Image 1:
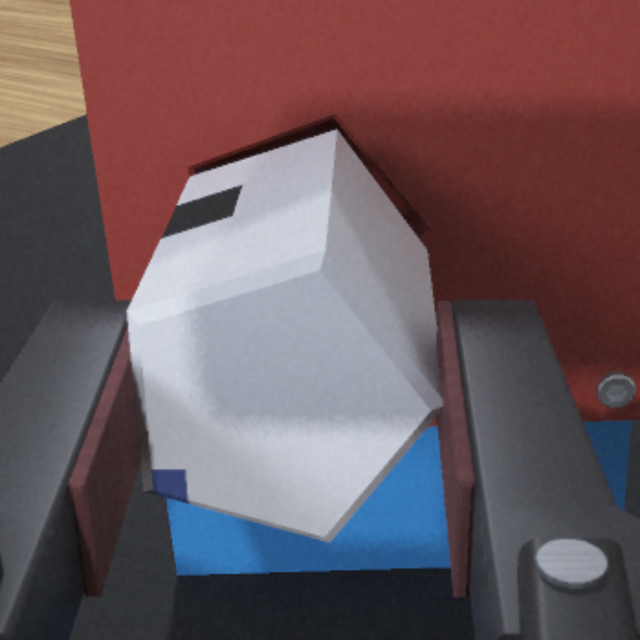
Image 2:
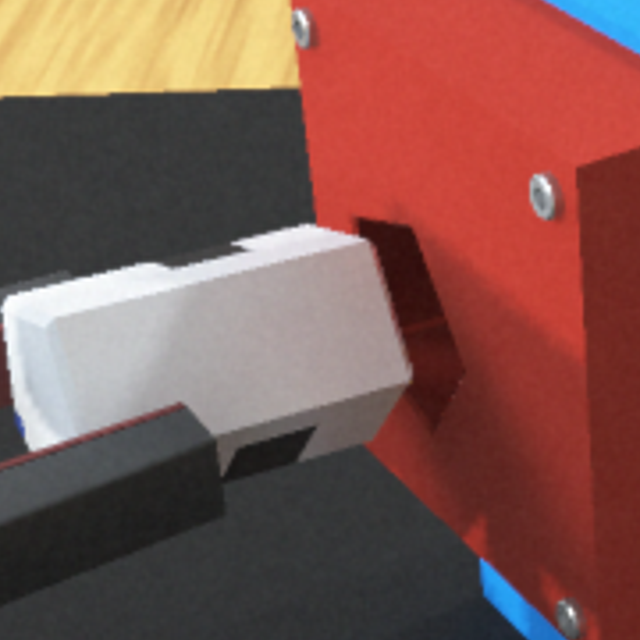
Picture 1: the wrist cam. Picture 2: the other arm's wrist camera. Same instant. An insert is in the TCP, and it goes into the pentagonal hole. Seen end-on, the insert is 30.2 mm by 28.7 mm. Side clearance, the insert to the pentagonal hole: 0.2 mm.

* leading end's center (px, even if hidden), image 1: (299, 246)
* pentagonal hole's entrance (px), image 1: (301, 236)
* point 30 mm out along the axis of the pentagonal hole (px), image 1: (288, 346)
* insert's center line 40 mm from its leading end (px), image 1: (276, 390)
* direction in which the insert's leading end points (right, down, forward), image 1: [0.00, -0.42, 0.91]
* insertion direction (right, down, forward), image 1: [0.00, -0.48, 0.87]
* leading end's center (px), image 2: (361, 324)
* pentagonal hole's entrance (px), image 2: (403, 318)
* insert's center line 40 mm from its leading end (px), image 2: (74, 400)
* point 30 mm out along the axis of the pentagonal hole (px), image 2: (198, 387)
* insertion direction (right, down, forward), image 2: [0.85, -0.32, 0.41]
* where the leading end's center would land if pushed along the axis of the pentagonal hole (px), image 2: (403, 310)
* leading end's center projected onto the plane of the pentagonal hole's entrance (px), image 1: (301, 227)

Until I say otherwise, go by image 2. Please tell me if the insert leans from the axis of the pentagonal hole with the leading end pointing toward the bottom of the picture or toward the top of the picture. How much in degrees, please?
down, 3°

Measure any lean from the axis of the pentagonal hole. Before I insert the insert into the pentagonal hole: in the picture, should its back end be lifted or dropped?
Dropped

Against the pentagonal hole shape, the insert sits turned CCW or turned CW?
CW

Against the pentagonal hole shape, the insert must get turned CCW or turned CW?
CCW

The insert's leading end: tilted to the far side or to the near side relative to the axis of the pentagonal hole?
far side

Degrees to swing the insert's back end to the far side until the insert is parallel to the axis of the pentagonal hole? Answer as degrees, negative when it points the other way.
+2
